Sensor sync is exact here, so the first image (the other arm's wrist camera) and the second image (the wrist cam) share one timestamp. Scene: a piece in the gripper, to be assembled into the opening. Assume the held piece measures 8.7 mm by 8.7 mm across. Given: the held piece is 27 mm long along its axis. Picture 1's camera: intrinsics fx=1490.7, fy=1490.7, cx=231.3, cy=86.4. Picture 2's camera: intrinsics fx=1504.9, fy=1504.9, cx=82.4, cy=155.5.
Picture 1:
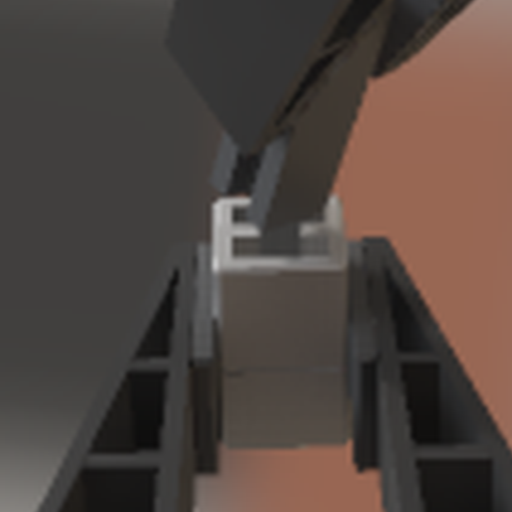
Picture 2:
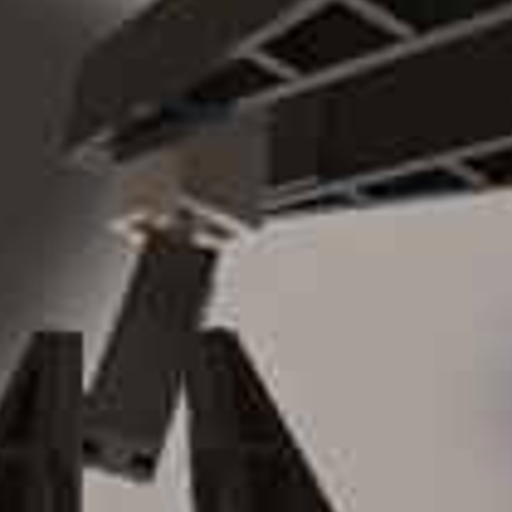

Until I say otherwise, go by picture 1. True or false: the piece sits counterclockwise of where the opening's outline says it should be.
True.

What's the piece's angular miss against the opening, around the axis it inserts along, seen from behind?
39 degrees counterclockwise

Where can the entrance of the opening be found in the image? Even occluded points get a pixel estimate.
(279,230)

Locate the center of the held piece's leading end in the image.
(266,198)

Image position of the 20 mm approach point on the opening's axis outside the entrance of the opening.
(274,60)

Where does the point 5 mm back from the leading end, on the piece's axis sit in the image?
(278,159)

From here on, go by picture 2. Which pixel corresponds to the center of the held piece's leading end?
(182,261)

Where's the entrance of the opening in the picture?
(183,230)

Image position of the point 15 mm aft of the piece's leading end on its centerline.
(146,363)

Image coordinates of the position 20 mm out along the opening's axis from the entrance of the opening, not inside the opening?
(165,390)

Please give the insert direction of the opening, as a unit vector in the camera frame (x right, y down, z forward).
[0.13, -0.87, 0.47]

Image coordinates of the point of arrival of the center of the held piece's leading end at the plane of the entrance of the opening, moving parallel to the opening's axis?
(184,237)

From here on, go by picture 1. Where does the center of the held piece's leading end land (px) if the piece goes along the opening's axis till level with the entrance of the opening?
(267,224)

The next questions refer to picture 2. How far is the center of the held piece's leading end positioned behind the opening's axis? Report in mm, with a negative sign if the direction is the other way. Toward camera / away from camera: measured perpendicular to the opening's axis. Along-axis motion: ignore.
1.7

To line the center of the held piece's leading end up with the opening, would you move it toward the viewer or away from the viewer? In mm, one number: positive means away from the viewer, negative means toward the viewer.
-1.7
